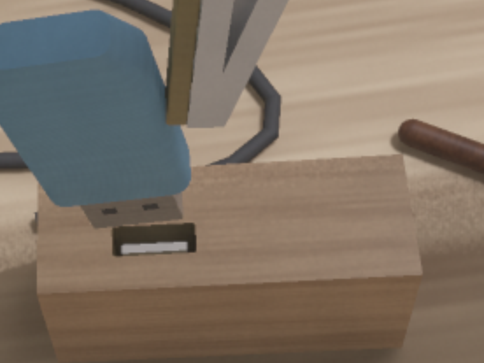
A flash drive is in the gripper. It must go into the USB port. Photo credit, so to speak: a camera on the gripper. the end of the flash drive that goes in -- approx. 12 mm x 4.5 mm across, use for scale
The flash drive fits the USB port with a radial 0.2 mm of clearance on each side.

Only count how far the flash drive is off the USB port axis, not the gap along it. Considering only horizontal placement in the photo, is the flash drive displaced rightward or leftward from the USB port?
It's displaced leftward.

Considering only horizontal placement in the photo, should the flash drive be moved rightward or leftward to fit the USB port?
It should be moved rightward.

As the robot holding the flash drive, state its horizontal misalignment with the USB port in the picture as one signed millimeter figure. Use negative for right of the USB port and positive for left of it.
+2 mm

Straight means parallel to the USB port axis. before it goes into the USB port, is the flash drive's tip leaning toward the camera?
no

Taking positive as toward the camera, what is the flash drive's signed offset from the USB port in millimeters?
+6 mm

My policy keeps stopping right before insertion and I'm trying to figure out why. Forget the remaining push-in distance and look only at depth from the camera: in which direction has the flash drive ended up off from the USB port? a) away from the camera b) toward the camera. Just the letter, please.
b

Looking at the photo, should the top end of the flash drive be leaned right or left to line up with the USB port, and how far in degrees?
Right, 8°

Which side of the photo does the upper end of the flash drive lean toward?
The left.
